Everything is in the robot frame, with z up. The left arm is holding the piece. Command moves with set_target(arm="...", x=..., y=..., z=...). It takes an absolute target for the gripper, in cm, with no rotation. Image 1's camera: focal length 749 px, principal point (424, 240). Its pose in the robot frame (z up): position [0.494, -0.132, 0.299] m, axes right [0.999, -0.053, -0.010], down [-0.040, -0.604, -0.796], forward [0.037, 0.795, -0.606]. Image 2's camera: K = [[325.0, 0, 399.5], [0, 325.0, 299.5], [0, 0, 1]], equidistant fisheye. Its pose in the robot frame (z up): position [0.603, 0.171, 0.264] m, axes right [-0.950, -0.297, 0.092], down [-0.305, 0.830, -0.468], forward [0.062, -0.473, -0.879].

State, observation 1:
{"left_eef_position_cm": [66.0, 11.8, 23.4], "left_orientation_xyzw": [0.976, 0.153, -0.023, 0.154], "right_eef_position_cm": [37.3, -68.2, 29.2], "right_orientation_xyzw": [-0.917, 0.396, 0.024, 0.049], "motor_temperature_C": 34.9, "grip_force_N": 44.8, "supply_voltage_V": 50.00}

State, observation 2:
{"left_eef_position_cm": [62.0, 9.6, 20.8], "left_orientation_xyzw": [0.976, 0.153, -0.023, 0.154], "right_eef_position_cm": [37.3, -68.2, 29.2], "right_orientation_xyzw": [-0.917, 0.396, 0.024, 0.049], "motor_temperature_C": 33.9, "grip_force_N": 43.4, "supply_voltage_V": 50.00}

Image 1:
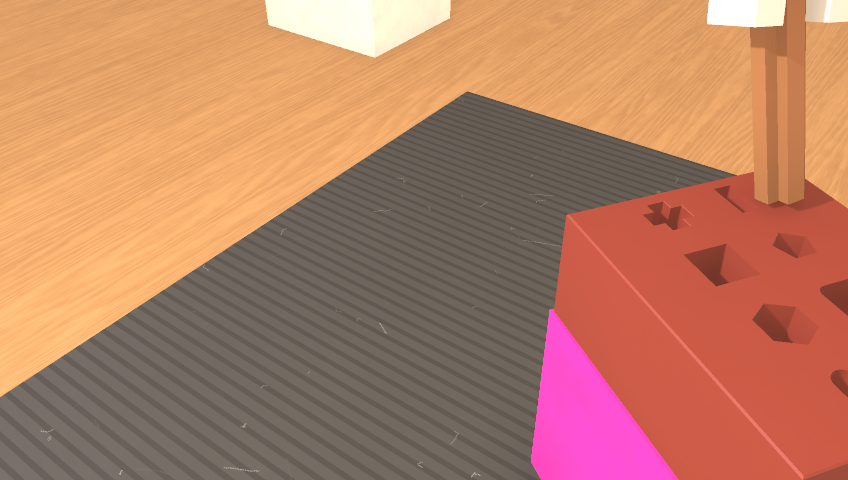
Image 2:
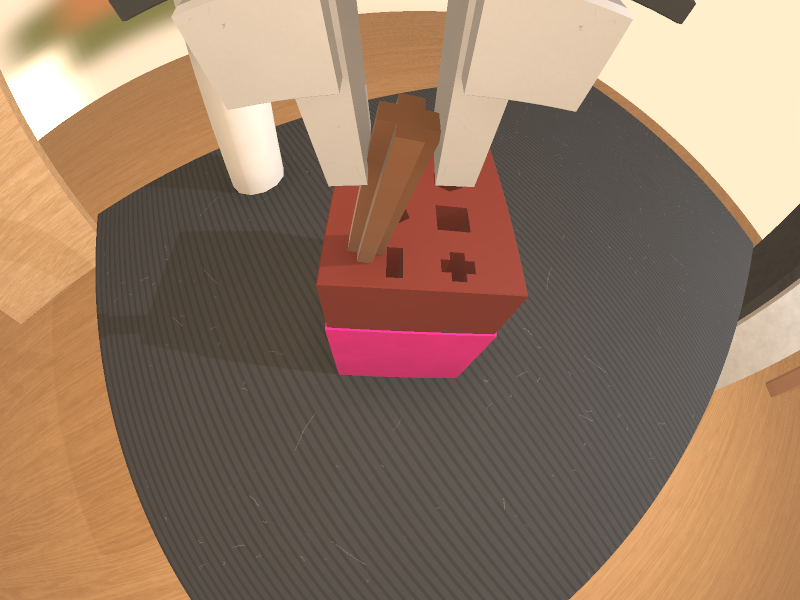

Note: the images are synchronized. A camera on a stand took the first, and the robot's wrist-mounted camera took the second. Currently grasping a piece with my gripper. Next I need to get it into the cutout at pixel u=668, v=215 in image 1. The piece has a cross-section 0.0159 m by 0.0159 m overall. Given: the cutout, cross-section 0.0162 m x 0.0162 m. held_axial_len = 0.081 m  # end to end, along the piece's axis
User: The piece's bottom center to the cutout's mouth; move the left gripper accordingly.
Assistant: set_target(arm="left", x=57.8, y=9.0, z=20.5)
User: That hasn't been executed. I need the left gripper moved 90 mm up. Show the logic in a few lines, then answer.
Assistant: Now at [62.0, 9.6, 20.8]
Move by [0.0, 0.0, 9.0]
x: 62.0 + 0.0 = 62.0
y: 9.6 + 0.0 = 9.6
z: 20.8 + 9.0 = 29.8
Answer: set_target(arm="left", x=62.0, y=9.6, z=29.8)
